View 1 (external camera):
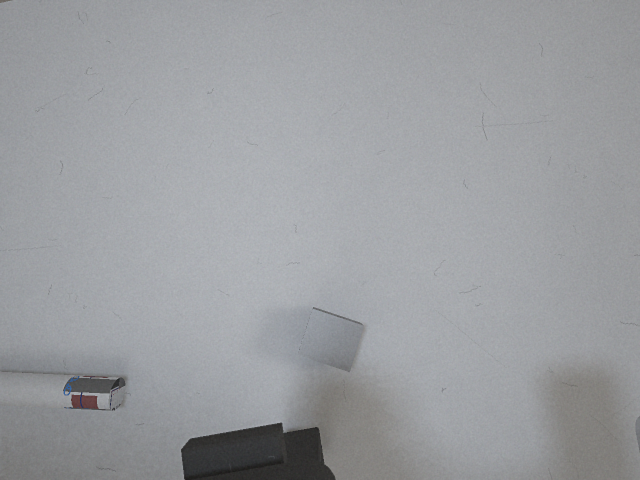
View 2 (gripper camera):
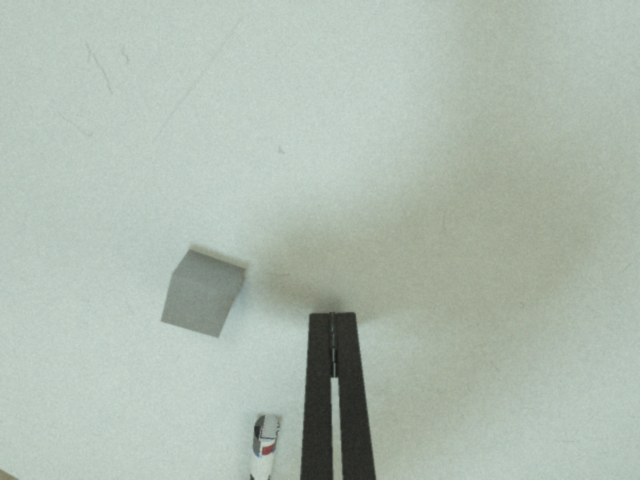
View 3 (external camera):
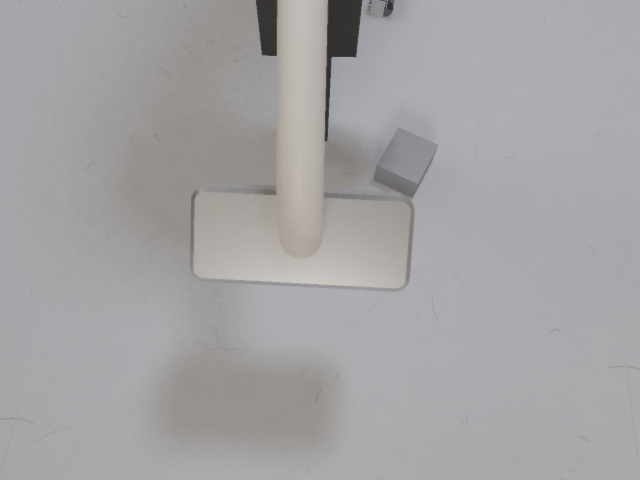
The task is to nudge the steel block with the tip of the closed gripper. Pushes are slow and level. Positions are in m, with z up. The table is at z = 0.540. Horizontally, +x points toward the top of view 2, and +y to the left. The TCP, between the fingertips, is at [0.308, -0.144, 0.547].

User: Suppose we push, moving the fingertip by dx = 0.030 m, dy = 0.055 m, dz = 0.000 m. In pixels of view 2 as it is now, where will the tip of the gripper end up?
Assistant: [199, 274]

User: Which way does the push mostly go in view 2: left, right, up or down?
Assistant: left

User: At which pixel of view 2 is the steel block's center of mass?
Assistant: [204, 294]

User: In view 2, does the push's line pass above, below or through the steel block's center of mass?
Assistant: Above it

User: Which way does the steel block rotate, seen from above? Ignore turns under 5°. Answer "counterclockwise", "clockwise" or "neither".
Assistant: counterclockwise

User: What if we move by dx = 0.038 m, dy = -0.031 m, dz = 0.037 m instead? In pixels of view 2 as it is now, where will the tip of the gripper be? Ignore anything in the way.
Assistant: [449, 337]
